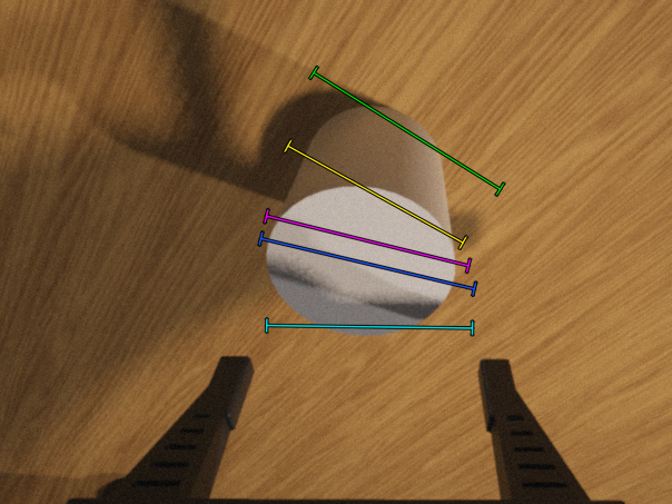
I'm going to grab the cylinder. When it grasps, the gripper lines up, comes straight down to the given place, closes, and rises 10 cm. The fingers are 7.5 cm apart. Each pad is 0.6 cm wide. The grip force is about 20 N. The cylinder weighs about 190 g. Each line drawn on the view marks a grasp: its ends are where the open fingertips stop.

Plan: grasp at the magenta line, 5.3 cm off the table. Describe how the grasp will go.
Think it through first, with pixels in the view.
Open fingertips: (266, 216) and (468, 265)
Way in: clear.
The fingers overlap it by 1.8 cm from their tips.
Width at the pads: 6.0 cm
Once gripped, the pads press on it head-on.
Weight: about 190 g
Center of mass: (369, 214), 0.1 cm horizontally from the middle of where it's gripped
The pads can hold that.
Answer: It's held firmly, and lifts cleanly.
